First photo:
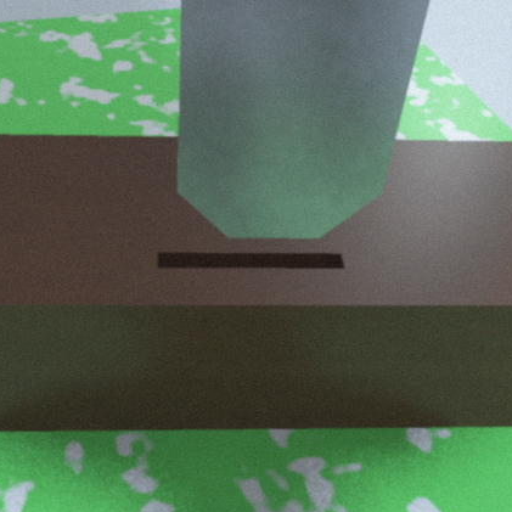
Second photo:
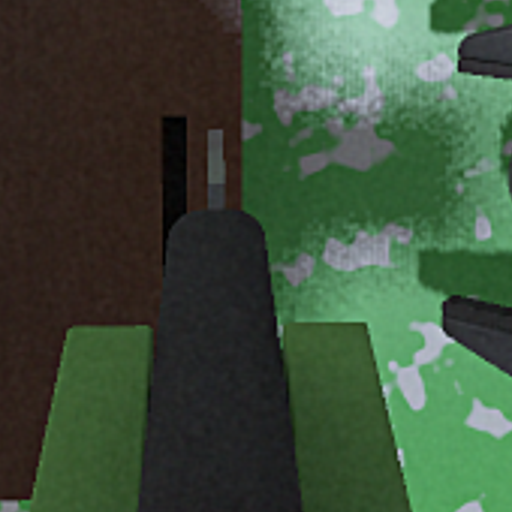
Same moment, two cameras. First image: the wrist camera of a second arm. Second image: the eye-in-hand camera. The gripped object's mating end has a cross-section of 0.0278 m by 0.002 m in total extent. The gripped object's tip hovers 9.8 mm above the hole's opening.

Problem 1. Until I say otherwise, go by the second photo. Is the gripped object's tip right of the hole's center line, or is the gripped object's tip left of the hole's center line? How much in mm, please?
6.3 mm right
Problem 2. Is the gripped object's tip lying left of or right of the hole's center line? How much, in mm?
6.3 mm right
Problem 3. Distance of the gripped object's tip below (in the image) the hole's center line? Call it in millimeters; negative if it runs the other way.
-1.9
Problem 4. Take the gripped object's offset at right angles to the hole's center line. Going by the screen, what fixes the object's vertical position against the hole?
Bring it lower
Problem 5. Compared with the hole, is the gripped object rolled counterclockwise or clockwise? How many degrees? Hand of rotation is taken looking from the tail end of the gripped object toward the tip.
0 deg
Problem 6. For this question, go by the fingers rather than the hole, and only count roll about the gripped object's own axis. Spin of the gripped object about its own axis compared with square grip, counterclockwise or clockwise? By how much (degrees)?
0 deg
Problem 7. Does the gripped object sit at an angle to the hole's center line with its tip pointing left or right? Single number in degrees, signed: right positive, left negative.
0
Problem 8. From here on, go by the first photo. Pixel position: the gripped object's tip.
(273, 235)
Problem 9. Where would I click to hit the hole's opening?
(250, 260)
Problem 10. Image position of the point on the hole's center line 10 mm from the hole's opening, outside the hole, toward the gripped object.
(256, 208)
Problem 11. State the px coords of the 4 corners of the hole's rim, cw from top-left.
(157, 252), (341, 253), (345, 268), (157, 268)
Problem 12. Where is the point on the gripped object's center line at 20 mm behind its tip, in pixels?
(290, 107)
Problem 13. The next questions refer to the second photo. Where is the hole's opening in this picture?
(174, 211)
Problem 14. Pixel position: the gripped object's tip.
(216, 214)
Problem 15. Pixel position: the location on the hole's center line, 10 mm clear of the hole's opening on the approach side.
(173, 227)
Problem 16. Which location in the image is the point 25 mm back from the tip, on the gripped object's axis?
(216, 260)
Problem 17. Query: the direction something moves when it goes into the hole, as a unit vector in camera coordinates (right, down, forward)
[-0.04, -0.11, 0.99]
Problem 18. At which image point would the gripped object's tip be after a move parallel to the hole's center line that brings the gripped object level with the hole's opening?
(216, 198)
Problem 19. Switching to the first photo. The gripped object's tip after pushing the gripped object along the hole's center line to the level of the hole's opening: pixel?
(266, 287)
